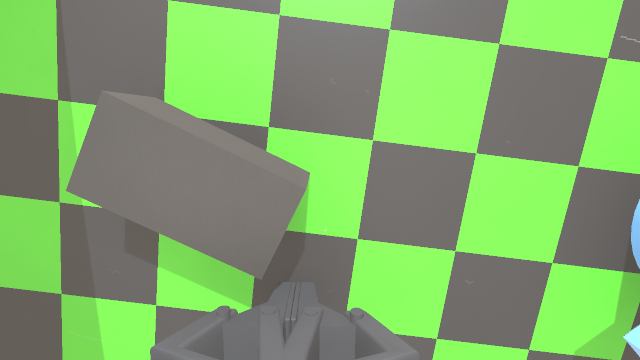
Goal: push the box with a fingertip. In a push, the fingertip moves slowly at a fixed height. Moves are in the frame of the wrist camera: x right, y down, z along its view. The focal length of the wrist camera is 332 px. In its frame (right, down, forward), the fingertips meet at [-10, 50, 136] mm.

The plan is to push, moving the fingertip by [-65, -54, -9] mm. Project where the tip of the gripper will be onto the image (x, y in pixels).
[125, 169]

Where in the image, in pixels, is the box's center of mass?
[203, 180]

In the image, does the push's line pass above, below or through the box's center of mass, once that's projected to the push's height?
Below it

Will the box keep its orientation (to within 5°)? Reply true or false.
false

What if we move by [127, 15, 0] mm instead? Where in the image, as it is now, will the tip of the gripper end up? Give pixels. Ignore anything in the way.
[604, 339]

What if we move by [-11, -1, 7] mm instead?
[272, 295]

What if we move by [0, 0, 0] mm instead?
[296, 302]
